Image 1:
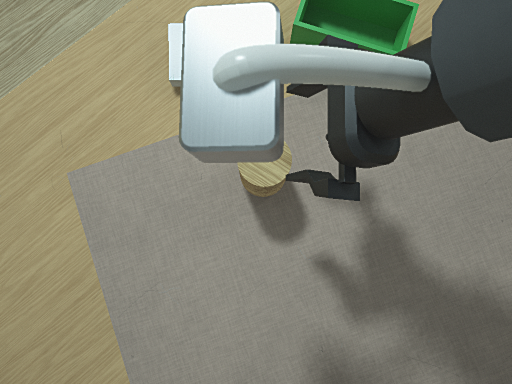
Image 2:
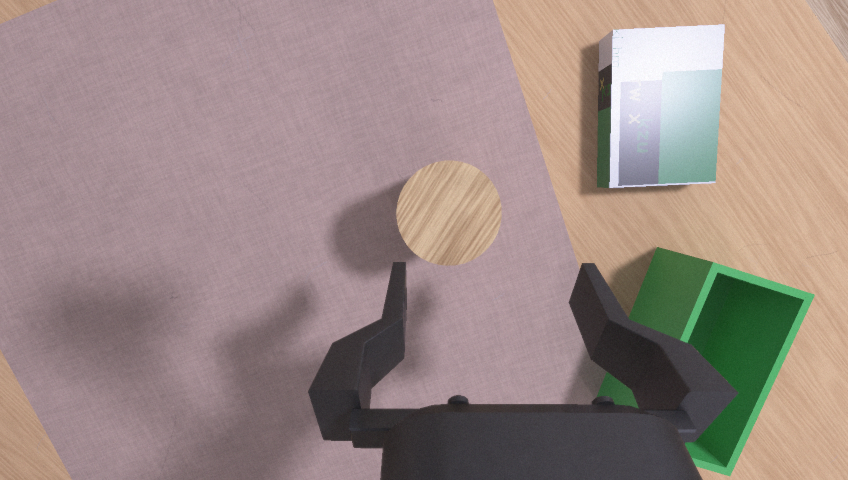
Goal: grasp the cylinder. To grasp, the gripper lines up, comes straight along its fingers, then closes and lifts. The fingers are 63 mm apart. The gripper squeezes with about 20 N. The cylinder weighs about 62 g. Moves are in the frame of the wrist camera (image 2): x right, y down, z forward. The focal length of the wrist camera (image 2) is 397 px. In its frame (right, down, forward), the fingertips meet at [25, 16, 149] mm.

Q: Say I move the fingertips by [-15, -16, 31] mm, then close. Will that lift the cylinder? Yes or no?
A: Yes

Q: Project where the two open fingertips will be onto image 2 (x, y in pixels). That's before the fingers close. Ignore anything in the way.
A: [376, 241] and [516, 241]

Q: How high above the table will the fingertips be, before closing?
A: 57 mm
